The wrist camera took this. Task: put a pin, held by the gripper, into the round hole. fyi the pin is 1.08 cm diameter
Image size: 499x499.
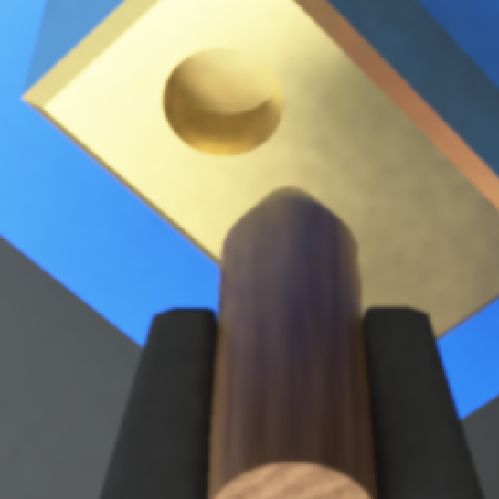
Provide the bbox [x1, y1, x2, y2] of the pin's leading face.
[259, 186, 319, 237]
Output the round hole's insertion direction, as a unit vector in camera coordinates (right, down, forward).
[0.00, -0.67, 0.74]
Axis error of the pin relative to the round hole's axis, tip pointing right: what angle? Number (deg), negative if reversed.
0
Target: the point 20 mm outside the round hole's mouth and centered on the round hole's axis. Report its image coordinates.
(215, 228)
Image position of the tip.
(289, 212)
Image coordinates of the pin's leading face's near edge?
(290, 186)
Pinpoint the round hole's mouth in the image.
(223, 103)
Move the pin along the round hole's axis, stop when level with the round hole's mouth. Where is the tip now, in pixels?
(288, 97)
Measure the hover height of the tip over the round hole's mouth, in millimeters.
18.4 mm
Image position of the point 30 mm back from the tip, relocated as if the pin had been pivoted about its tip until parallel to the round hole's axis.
(290, 465)
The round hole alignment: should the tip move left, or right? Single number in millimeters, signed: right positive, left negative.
-5.9
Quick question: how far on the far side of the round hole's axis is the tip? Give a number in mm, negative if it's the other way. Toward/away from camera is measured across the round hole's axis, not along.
-0.8
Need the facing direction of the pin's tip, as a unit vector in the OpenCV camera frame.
[0.00, -0.67, 0.74]
